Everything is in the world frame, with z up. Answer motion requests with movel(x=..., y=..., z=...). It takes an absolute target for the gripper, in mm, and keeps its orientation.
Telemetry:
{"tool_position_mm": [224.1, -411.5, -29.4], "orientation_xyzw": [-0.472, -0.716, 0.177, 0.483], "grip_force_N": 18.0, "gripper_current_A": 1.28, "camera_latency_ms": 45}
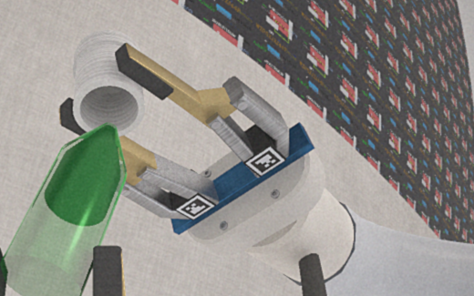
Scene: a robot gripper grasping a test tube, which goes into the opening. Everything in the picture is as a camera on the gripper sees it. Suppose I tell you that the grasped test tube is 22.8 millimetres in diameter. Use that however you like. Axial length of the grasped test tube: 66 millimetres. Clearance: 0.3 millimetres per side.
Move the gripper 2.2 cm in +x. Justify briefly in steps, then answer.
Now at [224.1, -411.5, -29.4]
Move by [22.0, 0.0, 0.0]
x: 224.1 + 22.0 = 246.1
y: -411.5 + 0.0 = -411.5
z: -29.4 + 0.0 = -29.4
=> movel(x=246.1, y=-411.5, z=-29.4)
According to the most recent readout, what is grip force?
18.0 N
